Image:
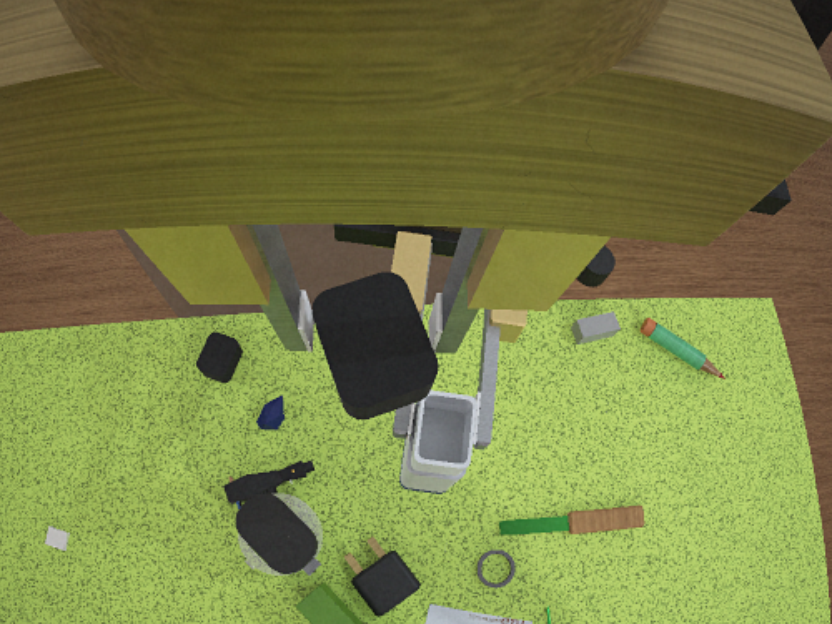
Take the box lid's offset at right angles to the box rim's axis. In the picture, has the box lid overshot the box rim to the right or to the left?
It has overshot to the left.
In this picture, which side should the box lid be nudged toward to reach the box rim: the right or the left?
It should be nudged toward the right.
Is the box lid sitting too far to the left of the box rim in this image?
Yes
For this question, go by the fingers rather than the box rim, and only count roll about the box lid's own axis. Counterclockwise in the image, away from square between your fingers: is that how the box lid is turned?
Yes
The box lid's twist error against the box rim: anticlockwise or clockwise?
The twist error is anticlockwise.
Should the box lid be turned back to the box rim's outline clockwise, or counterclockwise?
clockwise
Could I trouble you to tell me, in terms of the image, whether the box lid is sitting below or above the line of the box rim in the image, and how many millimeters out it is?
Above, 11.5 mm
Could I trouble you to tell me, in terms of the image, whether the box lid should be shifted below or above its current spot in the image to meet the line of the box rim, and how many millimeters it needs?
Below, 11.5 mm
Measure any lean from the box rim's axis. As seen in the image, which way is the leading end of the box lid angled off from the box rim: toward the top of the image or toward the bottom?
top
